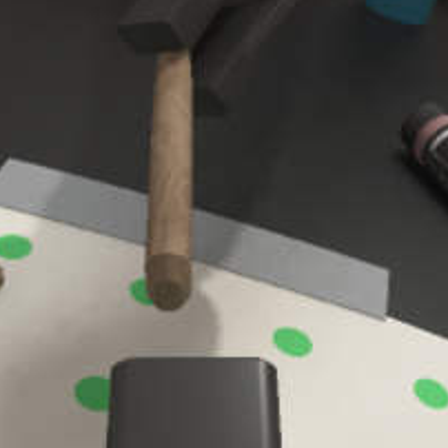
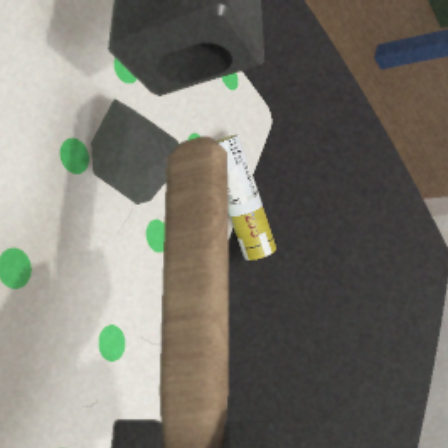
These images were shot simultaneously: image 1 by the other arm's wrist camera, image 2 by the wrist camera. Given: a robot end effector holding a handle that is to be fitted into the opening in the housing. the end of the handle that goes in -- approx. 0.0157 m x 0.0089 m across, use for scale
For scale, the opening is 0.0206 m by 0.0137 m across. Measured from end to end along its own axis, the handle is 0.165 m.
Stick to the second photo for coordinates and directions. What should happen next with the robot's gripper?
Shift the handle 0.19 cm nearer to the camera. Then slide it straight in.

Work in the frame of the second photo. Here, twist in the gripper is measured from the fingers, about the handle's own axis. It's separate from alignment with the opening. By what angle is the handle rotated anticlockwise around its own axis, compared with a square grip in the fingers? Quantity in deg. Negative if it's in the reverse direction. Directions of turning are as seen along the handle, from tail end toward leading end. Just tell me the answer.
28
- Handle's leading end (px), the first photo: [167, 296]
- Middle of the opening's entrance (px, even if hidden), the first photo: [177, 407]
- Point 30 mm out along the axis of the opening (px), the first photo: [179, 276]
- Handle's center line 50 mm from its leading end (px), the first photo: [172, 130]
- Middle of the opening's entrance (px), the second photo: [194, 63]
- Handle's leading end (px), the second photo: [197, 144]
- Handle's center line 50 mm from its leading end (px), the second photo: [194, 336]
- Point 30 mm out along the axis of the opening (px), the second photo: [193, 156]
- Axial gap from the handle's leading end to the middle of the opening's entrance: 2.51 cm
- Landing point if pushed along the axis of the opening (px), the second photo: [197, 67]
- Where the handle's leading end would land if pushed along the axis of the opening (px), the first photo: [165, 408]
